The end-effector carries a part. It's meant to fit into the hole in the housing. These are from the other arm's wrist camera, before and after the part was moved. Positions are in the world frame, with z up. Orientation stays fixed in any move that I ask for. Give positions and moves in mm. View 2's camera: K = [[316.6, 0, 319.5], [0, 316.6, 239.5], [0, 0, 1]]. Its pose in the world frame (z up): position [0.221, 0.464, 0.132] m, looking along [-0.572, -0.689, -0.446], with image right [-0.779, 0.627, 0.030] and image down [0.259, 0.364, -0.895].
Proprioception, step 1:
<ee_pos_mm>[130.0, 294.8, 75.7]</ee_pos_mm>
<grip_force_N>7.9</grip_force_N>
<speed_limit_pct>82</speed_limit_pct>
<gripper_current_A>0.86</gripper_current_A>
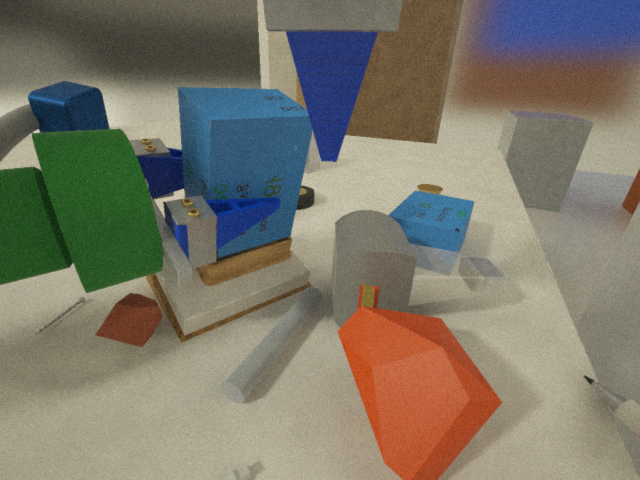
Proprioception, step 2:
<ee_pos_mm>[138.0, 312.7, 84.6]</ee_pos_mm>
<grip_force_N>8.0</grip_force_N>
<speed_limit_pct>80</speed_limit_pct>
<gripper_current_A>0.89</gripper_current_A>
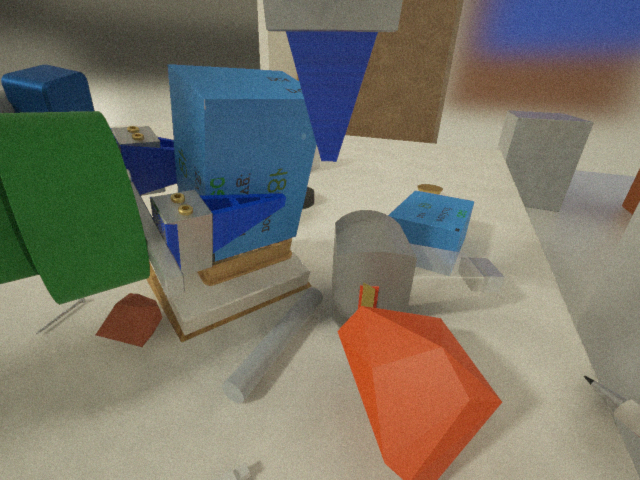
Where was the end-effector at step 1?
[130.0, 294.8, 75.7]
